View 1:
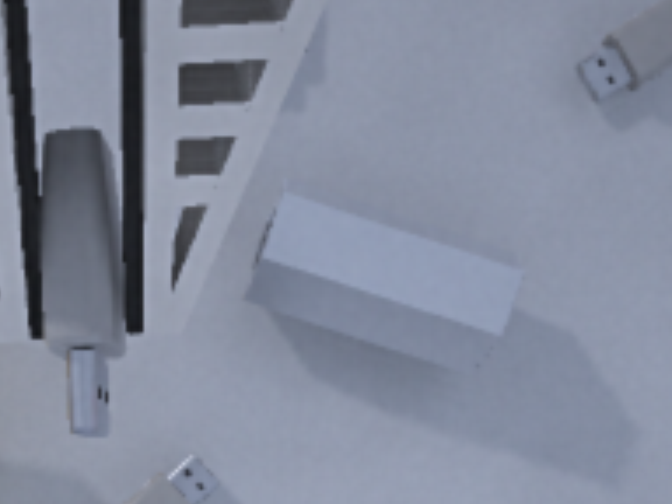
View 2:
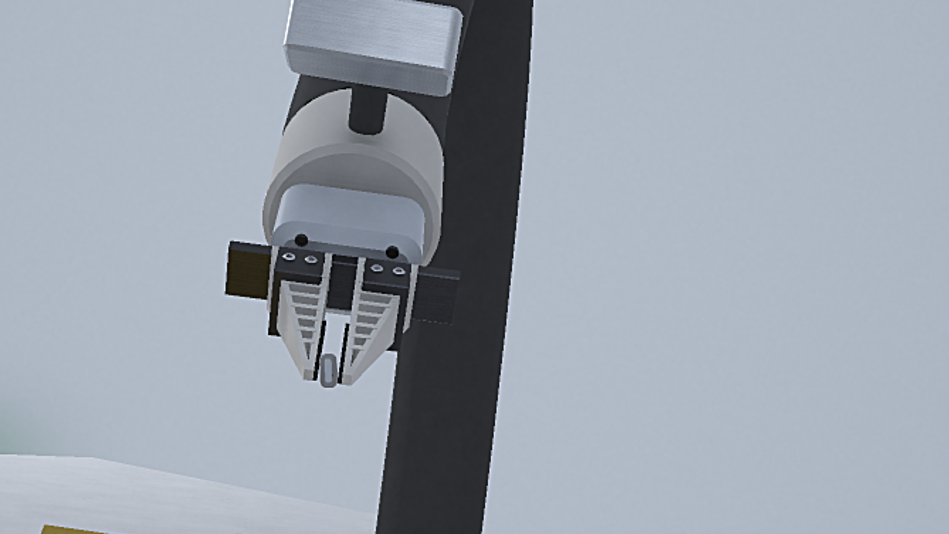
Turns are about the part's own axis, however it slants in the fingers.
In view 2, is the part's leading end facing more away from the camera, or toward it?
toward
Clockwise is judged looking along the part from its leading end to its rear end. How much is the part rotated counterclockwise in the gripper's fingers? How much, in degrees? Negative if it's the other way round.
10
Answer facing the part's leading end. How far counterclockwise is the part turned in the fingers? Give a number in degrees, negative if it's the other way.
10
